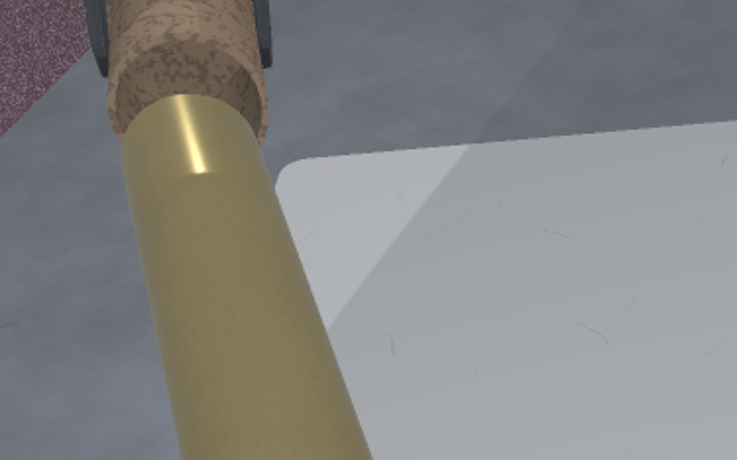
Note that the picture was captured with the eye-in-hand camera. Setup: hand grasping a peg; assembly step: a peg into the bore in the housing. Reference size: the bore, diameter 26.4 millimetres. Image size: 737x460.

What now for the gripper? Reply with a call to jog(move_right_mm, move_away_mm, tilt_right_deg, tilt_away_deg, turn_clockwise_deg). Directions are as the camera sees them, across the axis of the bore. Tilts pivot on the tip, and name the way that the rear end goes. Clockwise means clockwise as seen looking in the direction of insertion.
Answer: jog(0.4, -2.6, -6, -2, 0)
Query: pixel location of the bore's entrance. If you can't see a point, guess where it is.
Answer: (190, 110)
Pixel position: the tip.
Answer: (191, 157)
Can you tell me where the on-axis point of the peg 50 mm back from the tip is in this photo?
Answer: (240, 332)
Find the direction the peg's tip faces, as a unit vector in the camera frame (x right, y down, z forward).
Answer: [-0.32, -0.71, 0.63]
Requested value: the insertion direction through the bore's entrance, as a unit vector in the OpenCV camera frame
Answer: [-0.22, -0.69, 0.69]
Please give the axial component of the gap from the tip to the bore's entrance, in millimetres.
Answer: 13 mm
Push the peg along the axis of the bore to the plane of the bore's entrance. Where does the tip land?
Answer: (188, 123)
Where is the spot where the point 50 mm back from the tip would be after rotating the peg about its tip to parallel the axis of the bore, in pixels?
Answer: (202, 324)
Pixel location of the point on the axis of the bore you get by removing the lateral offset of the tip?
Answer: (192, 144)
